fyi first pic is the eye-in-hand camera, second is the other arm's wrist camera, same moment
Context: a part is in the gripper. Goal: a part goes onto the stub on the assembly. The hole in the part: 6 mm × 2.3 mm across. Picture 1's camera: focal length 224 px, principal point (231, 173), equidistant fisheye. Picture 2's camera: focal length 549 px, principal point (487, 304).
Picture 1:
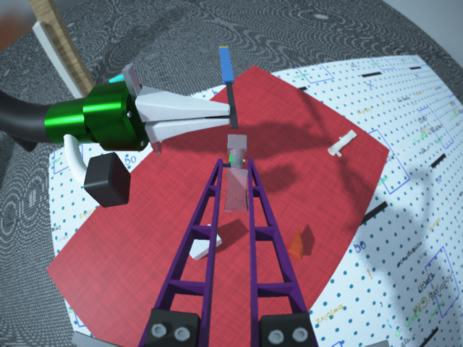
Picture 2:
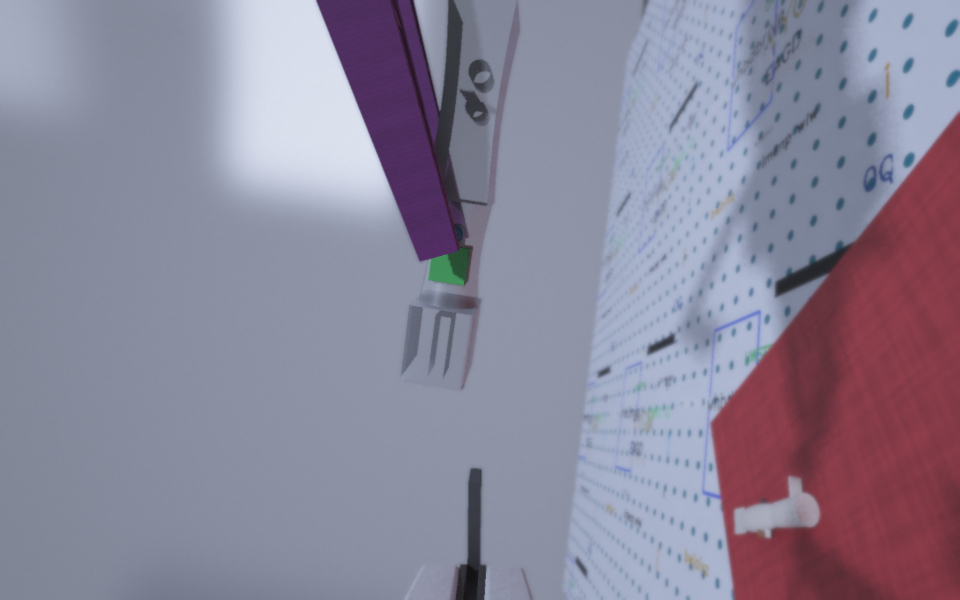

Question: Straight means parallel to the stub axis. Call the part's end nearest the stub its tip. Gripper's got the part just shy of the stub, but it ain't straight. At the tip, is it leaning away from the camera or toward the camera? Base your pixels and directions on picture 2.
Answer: Away

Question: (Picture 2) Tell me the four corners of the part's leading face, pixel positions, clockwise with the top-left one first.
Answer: (417, 355), (472, 364), (462, 392), (399, 381)

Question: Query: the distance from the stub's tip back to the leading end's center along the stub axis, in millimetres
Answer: 16.0 mm

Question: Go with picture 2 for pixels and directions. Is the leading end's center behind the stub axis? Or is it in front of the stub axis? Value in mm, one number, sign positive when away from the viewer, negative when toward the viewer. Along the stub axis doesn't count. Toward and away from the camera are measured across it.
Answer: 0.6

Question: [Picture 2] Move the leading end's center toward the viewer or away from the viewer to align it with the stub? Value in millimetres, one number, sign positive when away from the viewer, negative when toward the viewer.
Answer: -0.6

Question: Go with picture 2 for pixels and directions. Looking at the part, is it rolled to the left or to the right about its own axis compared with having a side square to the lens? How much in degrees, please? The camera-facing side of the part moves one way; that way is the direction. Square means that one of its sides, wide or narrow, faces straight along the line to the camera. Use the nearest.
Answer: Left, 7 degrees

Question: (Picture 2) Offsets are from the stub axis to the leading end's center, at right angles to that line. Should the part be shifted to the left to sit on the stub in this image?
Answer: No

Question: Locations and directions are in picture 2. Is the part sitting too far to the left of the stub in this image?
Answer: Yes

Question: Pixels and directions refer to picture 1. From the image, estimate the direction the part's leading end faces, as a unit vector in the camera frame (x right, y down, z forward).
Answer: [0.02, -0.90, 0.43]

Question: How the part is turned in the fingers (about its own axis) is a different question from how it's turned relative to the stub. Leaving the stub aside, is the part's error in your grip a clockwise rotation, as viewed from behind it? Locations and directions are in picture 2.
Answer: Yes

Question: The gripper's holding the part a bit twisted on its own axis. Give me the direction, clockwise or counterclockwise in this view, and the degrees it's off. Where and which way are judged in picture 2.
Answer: Clockwise, 3°

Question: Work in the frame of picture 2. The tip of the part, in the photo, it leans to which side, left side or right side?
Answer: left

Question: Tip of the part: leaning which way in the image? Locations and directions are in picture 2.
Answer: Left

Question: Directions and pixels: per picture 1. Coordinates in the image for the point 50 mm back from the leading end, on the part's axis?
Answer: (236, 208)

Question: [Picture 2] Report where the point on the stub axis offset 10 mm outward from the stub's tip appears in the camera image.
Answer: (475, 411)

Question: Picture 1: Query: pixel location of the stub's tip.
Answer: (234, 127)

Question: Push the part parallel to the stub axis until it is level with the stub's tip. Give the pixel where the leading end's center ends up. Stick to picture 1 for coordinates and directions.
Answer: (235, 122)

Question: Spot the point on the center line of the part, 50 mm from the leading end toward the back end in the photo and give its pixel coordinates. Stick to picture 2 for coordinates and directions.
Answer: (486, 18)

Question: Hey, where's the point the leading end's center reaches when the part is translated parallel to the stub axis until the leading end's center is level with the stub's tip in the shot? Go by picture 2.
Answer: (437, 474)

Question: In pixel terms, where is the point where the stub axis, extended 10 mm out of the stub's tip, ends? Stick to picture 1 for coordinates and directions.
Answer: (236, 137)

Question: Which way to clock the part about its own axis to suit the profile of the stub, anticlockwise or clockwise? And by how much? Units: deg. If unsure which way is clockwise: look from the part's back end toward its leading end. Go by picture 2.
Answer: Anticlockwise, 2 degrees

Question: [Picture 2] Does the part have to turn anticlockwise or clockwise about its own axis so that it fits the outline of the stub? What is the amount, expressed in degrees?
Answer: Anticlockwise, 2 degrees

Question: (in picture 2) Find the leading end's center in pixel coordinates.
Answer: (438, 372)

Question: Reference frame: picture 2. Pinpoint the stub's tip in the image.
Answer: (475, 475)

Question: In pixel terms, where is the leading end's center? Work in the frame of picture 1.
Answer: (237, 138)

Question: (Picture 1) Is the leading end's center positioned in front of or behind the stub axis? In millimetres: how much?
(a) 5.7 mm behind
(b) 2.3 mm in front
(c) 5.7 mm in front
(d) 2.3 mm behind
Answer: c

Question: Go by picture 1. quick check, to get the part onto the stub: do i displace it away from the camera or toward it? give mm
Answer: away from the camera, 5.7 mm
